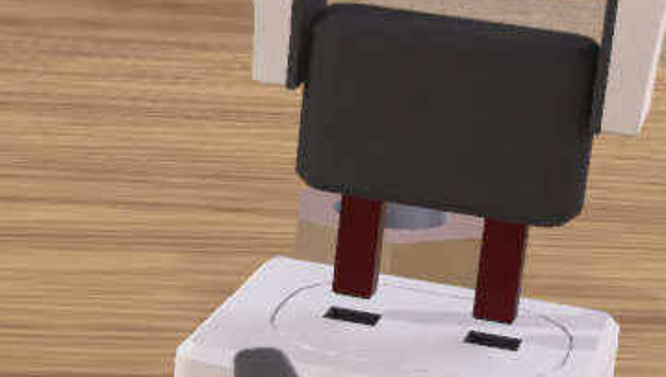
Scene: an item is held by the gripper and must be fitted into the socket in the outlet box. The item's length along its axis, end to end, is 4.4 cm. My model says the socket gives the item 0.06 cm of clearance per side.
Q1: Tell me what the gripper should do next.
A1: It's lined up and straight, so guide it straight in.
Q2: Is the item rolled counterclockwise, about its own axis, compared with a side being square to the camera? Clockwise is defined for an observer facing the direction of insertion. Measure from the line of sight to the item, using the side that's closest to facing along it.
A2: No
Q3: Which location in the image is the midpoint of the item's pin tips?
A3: (423, 306)
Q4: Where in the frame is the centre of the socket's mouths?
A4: (422, 328)
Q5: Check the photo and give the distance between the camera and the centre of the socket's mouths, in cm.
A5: 30.5 cm
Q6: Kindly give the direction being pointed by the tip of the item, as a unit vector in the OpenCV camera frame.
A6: [-0.08, 0.94, 0.32]
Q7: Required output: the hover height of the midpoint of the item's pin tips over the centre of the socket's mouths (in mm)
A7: 3.5
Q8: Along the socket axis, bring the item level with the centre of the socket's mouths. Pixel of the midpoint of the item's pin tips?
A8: (421, 327)
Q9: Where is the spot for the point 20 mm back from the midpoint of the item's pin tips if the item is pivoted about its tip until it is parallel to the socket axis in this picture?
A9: (438, 180)
